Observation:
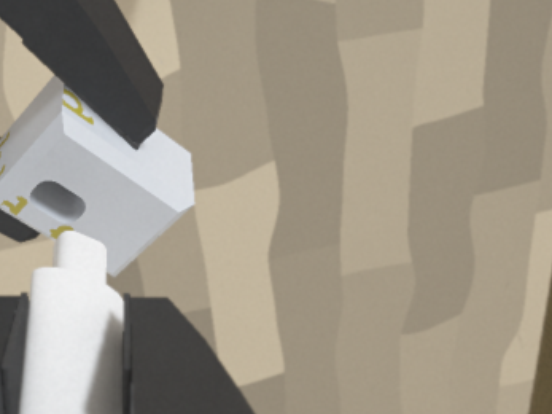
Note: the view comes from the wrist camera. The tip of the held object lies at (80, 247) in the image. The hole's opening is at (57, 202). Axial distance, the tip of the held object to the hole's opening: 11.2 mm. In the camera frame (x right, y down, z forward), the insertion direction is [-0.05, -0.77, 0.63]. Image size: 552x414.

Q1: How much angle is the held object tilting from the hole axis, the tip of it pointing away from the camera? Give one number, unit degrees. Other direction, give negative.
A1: 0

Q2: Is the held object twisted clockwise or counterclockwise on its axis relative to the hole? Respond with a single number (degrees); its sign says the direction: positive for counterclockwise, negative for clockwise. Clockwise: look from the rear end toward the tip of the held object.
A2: 11

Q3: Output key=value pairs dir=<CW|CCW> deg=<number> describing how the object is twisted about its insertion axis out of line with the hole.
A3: dir=CCW deg=11

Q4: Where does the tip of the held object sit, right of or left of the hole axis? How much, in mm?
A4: Right, 3.9 mm

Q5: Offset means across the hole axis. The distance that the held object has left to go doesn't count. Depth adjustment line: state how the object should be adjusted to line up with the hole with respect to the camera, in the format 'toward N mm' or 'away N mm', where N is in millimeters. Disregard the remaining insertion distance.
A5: away 0.7 mm

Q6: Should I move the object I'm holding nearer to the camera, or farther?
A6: I should move it farther.

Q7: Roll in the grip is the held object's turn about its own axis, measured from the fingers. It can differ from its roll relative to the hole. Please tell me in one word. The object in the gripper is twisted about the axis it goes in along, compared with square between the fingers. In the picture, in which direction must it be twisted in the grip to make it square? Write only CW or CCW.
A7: CCW

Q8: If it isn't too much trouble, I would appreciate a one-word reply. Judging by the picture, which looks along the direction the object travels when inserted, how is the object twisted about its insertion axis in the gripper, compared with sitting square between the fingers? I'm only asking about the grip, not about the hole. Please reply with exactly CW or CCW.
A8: CW

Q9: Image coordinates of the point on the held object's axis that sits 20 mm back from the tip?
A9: (75, 342)

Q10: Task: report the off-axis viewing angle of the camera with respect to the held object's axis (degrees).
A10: 41 deg

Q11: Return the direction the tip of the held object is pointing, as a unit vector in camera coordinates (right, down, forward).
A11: [-0.05, -0.77, 0.63]

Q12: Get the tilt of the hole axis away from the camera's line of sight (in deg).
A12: 38 deg
